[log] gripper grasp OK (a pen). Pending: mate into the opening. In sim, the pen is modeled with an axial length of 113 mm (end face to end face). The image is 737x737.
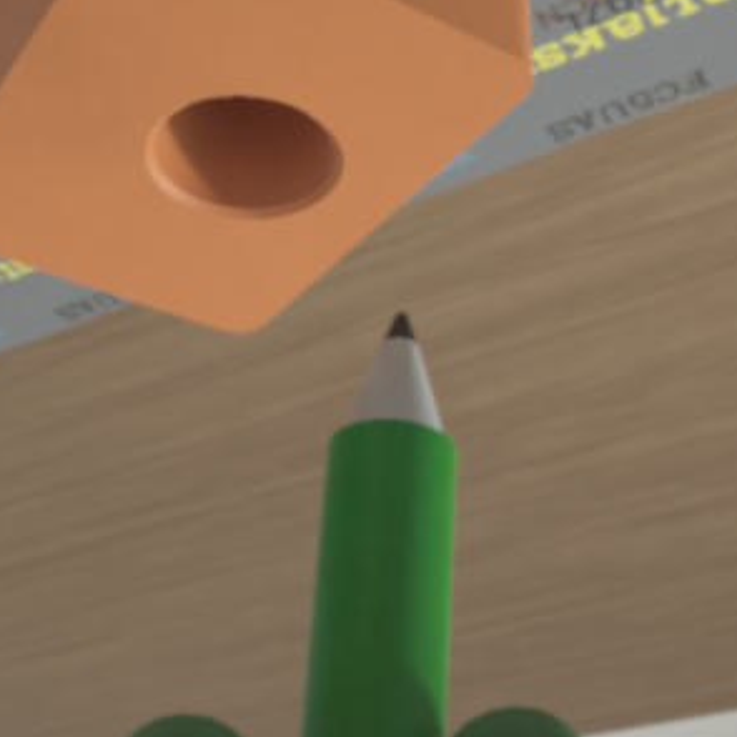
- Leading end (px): (401, 315)
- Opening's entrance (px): (244, 161)
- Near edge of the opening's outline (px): (241, 101)
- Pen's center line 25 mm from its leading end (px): (379, 635)
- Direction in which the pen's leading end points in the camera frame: [0.09, -0.85, 0.52]
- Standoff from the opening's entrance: 14.3 mm
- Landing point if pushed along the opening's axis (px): (400, 161)
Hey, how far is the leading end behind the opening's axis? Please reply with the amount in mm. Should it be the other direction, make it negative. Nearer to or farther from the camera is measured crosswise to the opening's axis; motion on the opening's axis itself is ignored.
-0.5
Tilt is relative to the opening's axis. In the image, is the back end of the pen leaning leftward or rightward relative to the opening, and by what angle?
Leftward, 3.8°
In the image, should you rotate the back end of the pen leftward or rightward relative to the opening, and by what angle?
Rightward, 3.8°
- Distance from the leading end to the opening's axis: 12.3 mm
